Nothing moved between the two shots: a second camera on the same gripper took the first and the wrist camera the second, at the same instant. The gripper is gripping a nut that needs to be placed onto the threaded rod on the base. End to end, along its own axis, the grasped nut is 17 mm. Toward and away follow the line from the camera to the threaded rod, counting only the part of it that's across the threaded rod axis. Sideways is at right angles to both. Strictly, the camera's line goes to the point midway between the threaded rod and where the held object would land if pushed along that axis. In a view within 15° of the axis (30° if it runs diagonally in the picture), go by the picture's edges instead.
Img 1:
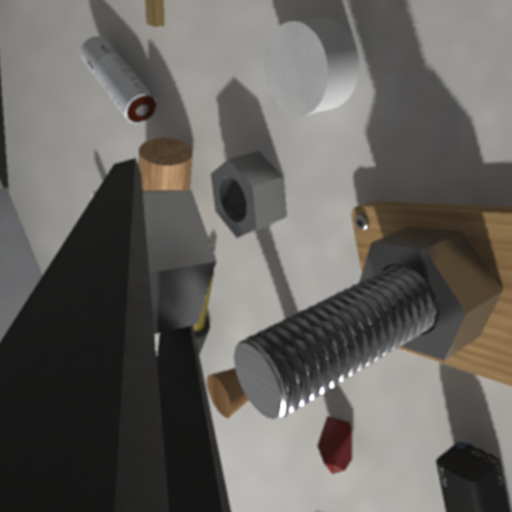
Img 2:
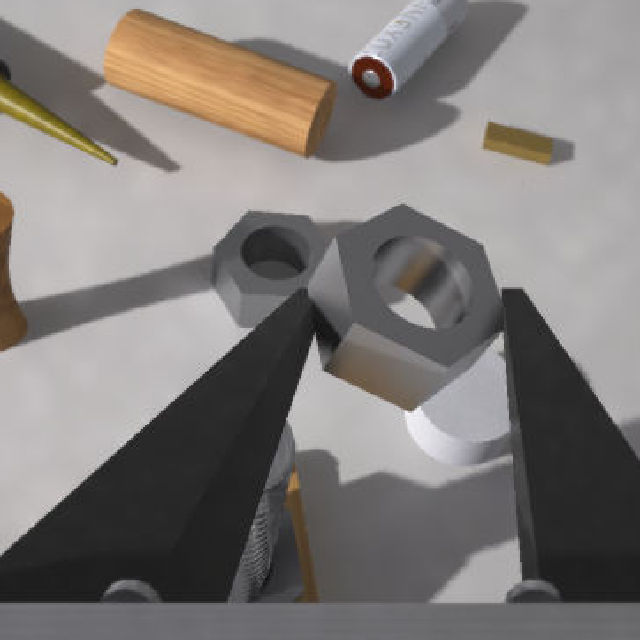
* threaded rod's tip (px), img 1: (256, 380)
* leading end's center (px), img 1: (175, 252)
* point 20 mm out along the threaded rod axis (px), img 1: (183, 420)
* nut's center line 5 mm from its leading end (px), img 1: (158, 255)
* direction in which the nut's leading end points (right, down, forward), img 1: [0.83, -0.05, 0.56]
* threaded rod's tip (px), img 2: (240, 444)
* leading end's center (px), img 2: (389, 328)
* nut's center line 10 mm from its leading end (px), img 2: (409, 300)
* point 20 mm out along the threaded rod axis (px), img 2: (248, 384)
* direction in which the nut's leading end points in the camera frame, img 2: [-0.43, 0.63, 0.64]
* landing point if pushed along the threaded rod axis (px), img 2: (385, 342)
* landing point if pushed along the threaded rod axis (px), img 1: (192, 246)
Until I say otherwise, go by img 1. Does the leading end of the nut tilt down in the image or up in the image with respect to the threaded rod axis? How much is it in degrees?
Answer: down, 9°
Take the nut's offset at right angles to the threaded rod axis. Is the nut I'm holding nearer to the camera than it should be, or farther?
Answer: It's farther than it should be.
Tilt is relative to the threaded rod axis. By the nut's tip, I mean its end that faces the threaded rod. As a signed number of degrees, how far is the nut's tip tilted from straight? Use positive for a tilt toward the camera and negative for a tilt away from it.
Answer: -8°
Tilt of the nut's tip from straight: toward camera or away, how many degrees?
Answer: Away, 8°
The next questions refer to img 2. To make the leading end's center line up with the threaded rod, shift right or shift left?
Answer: left
